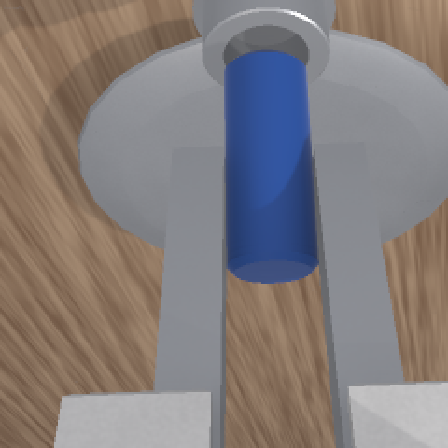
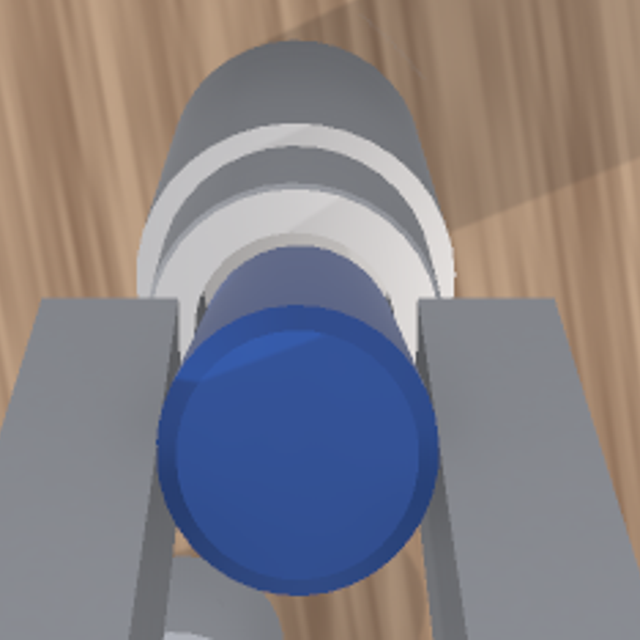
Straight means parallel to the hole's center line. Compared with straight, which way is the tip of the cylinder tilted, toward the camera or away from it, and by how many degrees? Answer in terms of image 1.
Toward the camera, 13°

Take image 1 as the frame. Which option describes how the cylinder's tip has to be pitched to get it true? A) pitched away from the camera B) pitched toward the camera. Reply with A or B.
A
